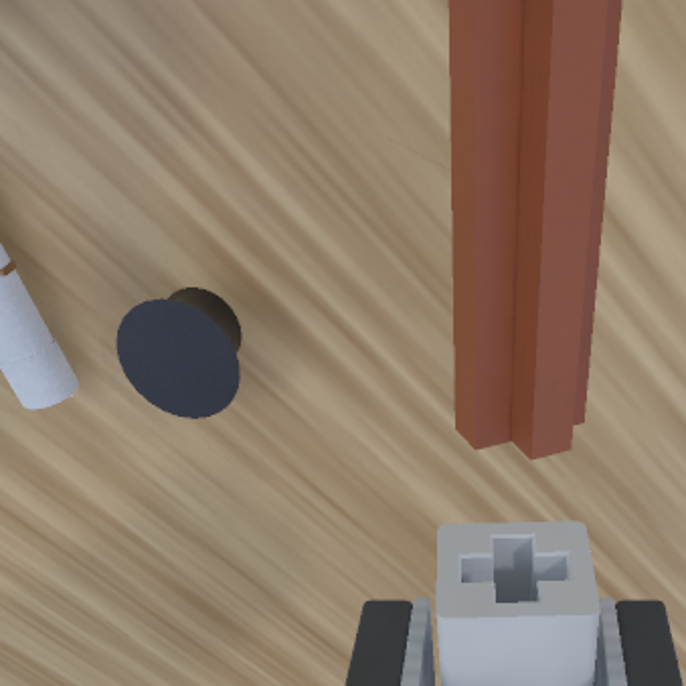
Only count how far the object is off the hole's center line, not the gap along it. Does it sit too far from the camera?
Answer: No.
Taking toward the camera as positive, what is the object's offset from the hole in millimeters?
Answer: 3.9 mm
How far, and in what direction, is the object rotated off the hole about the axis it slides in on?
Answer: 26 degrees counterclockwise
